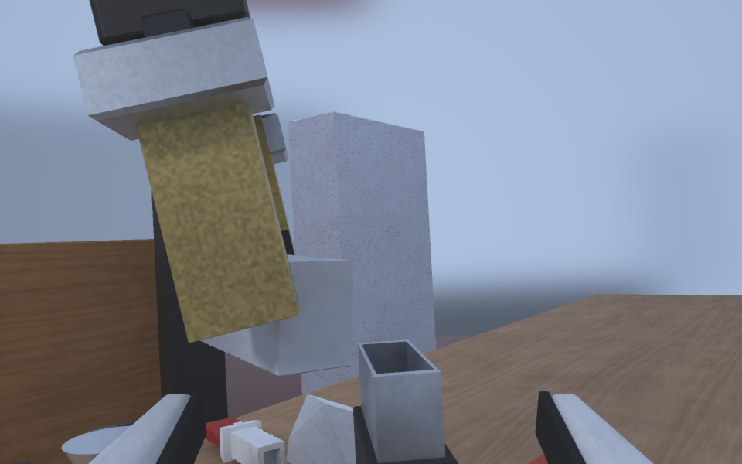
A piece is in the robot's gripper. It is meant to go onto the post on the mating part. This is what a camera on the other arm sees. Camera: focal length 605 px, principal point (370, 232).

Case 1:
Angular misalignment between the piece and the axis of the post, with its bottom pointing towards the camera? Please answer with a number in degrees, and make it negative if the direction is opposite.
-2
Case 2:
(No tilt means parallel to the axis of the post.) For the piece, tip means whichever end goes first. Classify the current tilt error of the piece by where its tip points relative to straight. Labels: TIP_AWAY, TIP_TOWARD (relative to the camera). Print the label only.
TIP_AWAY
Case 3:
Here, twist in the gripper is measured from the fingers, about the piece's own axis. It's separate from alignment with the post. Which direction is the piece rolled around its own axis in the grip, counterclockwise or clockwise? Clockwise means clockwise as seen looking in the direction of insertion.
Counterclockwise
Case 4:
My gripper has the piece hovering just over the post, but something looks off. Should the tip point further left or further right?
Further right.
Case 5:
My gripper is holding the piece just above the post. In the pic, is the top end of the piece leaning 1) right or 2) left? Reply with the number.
1
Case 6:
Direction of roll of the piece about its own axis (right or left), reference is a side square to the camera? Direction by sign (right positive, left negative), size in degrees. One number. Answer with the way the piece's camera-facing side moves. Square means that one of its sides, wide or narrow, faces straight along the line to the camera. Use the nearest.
26
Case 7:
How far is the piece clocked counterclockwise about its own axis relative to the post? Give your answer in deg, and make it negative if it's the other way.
30
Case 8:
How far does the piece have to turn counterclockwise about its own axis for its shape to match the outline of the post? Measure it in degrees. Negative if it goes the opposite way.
-30
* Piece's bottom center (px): (267, 352)
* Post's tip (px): (393, 355)
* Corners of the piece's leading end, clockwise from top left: (198, 340), (260, 334), (352, 366), (278, 377)
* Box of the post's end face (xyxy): [357, 339, 440, 376]
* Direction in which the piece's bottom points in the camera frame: [-0.01, 1.00, 0.00]
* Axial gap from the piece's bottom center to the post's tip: 3.1 mm
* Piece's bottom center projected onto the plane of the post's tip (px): (268, 363)
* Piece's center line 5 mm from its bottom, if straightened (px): (266, 333)
